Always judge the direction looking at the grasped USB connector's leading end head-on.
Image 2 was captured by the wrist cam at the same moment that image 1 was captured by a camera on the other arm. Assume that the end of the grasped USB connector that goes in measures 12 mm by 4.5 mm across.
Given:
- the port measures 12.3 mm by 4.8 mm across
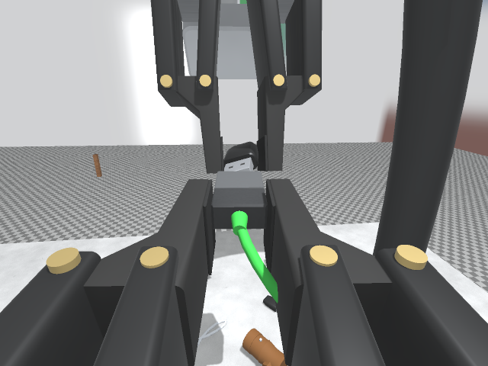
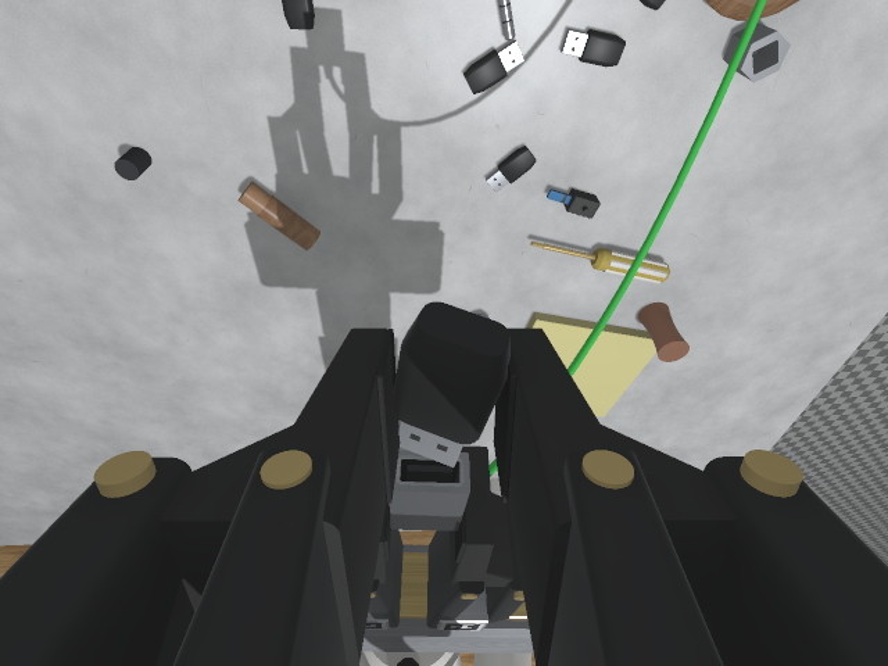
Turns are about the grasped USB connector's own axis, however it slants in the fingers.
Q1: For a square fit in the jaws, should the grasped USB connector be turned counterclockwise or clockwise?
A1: Clockwise
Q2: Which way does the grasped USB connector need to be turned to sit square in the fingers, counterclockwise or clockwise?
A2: Clockwise
